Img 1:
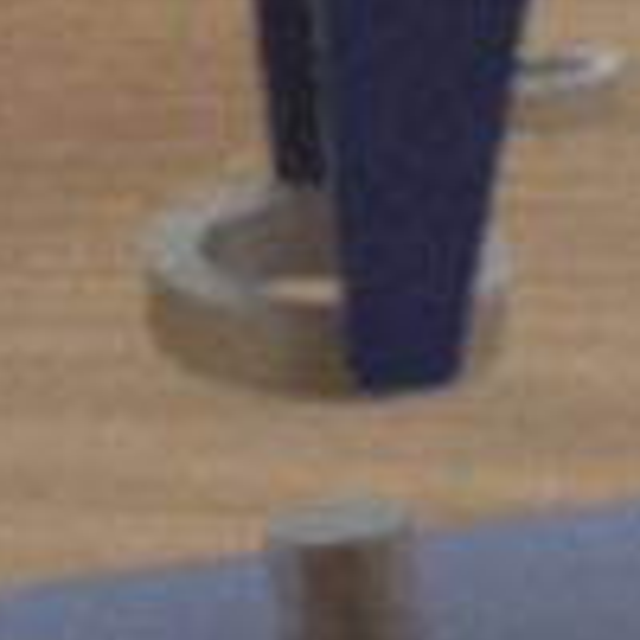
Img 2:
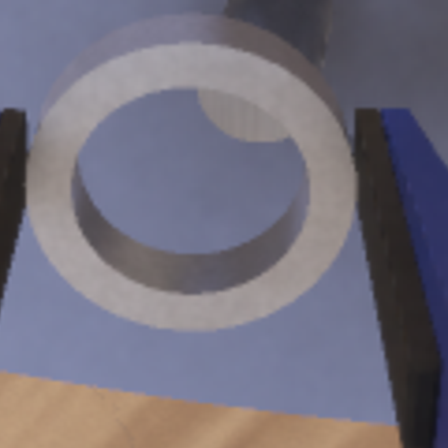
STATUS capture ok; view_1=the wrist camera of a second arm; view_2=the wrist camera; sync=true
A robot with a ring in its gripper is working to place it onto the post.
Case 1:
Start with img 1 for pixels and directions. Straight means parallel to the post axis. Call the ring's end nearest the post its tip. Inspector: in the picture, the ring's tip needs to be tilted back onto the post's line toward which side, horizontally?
Right
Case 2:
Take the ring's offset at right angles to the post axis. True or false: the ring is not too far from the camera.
False
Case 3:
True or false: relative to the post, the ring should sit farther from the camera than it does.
False
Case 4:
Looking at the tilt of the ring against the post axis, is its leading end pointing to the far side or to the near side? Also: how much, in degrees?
9.5° to the far side
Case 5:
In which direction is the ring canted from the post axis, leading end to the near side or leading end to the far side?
far side
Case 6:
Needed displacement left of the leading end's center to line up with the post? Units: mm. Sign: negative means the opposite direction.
1
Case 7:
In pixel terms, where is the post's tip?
(337, 519)
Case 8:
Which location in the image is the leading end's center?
(328, 331)
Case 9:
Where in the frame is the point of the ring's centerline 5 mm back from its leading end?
(329, 263)
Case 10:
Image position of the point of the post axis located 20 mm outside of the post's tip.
(299, 231)
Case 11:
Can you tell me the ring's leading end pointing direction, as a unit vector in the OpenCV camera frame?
[-0.12, 0.87, 0.48]
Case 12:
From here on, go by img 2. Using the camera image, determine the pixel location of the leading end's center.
(191, 157)
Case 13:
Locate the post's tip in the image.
(255, 93)
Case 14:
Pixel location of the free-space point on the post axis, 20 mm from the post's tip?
(212, 236)
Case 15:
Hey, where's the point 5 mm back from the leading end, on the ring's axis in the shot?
(190, 189)
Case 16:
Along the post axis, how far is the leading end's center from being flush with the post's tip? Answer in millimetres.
12 mm
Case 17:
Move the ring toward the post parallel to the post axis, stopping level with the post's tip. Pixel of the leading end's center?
(219, 76)
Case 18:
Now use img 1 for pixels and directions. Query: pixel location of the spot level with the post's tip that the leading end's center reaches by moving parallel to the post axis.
(350, 504)
